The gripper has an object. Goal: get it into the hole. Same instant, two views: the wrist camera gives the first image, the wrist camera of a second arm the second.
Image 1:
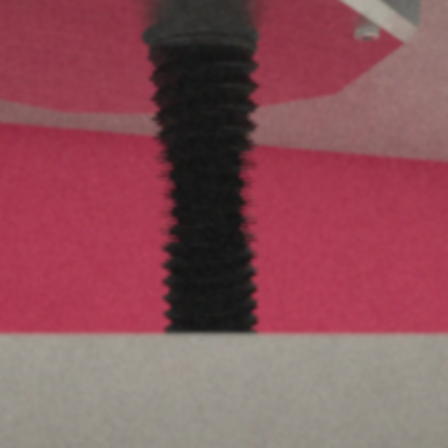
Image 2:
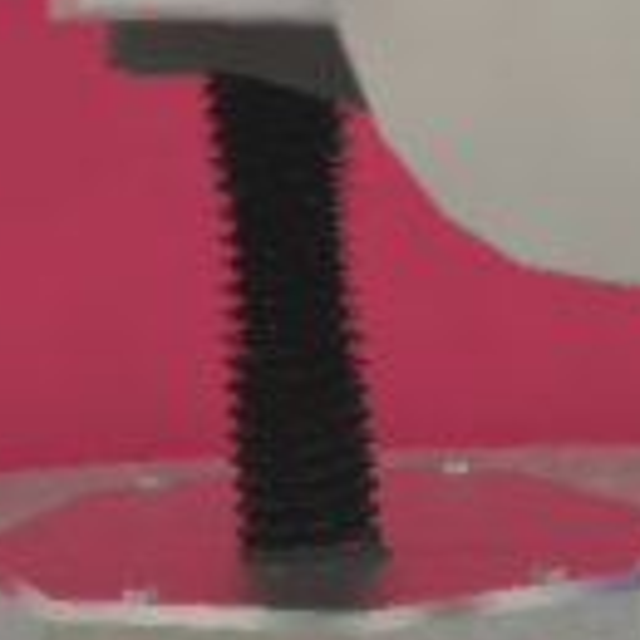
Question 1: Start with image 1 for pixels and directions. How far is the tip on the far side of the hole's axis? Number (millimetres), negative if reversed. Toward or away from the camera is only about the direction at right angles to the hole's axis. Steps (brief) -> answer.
Image 1: tip at (203, 45), hole at (200, 38)
Image 2: tip at (310, 548), hole at (316, 555)
Let g be the gap along the axis, d the offset away from image 1's camera, and s the offset to the right in image 1
s ≈ 0.4 mm
In image 1 it looks 1.0 mm out along the axis: 0.96 g + 0.27 d = 1.0
In image 2 it looks -0.8 mm across the axis (right is positive): -0.54 d - 0.84 s = -0.8
Solving: g = 0.8 mm, d = 0.9 mm
Answer: 0.9
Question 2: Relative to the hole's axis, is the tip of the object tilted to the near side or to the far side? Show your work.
If it were straight, the object would be seen about 75° from end-on
It's seen about 79° from end-on
Its rear end leans 79 - 75 = 4° to the far side, so its tip points to the near side
Answer: Near side
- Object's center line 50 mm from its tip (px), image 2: (281, 168)
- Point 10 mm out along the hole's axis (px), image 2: (314, 480)
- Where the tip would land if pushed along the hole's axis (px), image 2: (310, 554)
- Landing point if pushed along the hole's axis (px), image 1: (202, 40)
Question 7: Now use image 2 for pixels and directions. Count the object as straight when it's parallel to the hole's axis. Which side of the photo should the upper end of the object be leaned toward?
The right.
